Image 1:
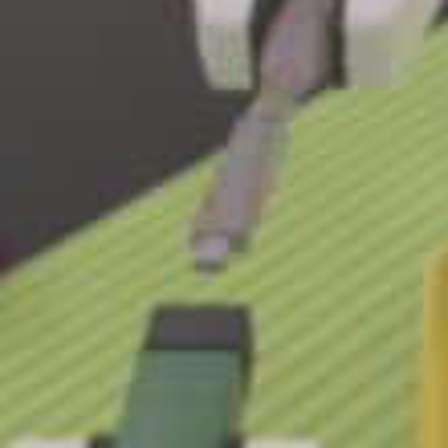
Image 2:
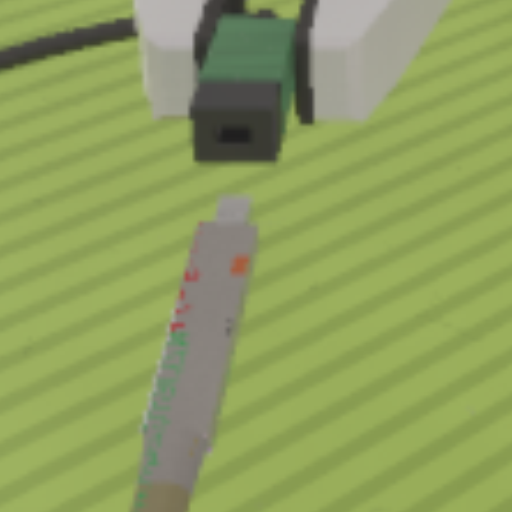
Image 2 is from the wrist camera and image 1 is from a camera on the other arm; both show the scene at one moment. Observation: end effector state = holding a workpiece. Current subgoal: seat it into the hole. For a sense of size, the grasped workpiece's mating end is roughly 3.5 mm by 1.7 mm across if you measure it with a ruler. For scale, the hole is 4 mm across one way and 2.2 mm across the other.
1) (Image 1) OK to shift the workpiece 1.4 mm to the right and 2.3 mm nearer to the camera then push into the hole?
No. Swing the workpiece's back end 5.0° to the left and 9.3° nearer to the camera, pivoting on its tip. Then make that move, and guide it straight in.
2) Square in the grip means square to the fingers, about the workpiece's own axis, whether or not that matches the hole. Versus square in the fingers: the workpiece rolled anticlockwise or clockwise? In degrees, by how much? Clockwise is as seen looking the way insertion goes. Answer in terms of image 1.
Hard to tell from this view: probably between 34.0° clockwise and 7.0° anticlockwise. A closer look or another angle would help.
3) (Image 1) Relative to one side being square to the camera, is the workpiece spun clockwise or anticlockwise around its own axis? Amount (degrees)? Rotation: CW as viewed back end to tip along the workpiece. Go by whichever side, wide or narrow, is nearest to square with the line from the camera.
Unclear from this view: somewhere between 54.0° clockwise and 14.0° clockwise. I'd look again from closer, or from another side.
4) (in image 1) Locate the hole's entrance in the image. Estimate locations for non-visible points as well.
(205, 329)
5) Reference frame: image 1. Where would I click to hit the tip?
(207, 266)
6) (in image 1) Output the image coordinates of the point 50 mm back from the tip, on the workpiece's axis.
(286, 76)
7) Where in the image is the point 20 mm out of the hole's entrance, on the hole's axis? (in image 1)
(235, 203)
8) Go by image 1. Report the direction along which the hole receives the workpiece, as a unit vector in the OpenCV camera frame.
[-0.01, 0.52, -0.85]
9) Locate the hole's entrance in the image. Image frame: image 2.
(233, 135)
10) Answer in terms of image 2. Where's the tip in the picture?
(236, 201)
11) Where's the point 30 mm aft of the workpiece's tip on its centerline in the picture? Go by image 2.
(183, 412)
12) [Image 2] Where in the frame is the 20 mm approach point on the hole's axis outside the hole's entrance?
(205, 231)
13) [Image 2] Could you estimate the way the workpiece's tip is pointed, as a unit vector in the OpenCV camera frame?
[0.07, -0.64, 0.77]
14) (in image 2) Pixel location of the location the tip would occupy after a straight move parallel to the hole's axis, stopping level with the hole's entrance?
(250, 149)
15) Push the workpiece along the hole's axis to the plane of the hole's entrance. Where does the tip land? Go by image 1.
(188, 341)
